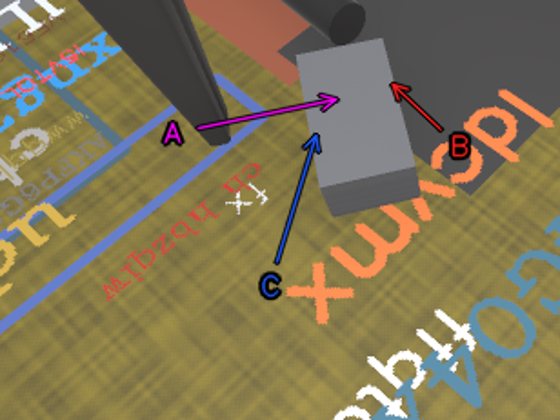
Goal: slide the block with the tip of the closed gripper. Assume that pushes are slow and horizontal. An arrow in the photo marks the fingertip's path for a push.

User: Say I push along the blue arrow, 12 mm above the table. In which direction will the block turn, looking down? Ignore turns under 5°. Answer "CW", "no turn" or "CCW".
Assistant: no turn
